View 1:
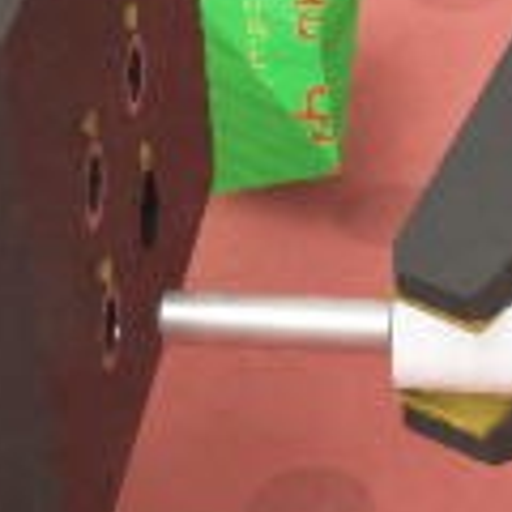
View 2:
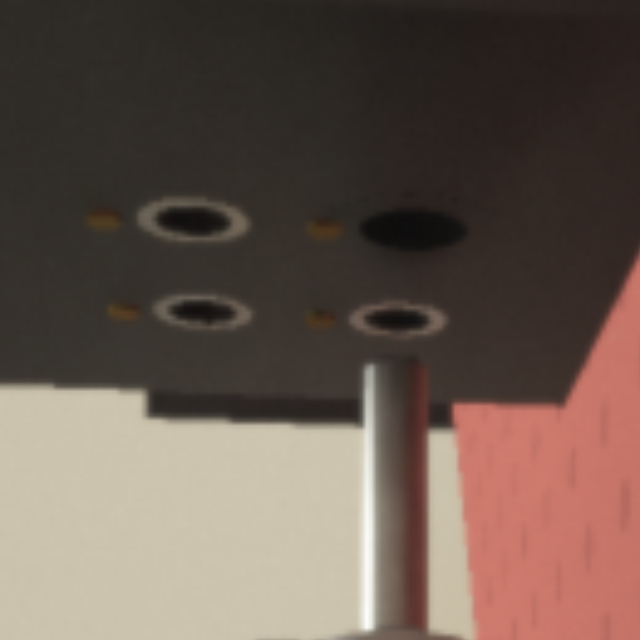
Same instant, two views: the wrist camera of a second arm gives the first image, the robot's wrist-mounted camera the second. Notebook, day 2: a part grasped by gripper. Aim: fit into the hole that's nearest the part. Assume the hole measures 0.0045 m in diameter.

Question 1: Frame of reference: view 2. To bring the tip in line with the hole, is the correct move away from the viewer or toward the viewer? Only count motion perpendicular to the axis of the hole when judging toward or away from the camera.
away
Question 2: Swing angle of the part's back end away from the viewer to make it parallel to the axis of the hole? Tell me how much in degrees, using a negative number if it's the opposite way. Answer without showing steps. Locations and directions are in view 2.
0
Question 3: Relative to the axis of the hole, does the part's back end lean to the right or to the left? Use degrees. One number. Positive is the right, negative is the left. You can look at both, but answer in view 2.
1
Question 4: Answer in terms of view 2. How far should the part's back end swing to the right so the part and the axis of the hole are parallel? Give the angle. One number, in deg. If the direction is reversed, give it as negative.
-1
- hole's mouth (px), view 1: [109, 326]
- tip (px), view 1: [157, 316]
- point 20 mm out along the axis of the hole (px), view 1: [378, 337]
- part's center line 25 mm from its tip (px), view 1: [495, 333]
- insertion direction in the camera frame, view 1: [-0.99, -0.02, 0.16]
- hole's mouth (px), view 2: [397, 319]
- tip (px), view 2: [397, 361]
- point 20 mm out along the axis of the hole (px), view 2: [390, 625]
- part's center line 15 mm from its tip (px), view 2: [395, 594]
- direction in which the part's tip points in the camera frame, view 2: [0.01, -0.95, 0.32]
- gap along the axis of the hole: 3.3 mm
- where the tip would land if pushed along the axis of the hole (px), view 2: [398, 311]
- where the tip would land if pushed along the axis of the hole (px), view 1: [113, 314]
